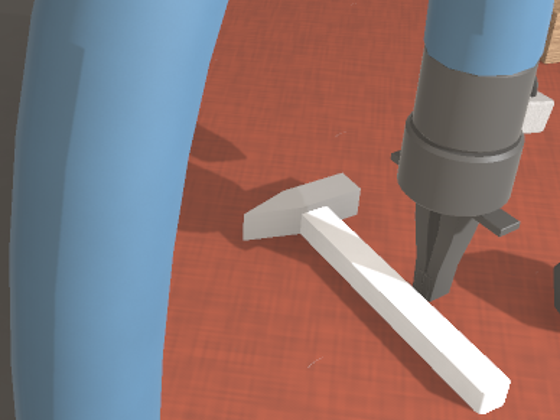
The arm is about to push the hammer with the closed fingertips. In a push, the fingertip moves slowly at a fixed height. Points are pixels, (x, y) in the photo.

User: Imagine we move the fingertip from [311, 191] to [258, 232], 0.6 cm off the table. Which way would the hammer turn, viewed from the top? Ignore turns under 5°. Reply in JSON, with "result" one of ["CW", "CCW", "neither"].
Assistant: {"result": "CCW"}
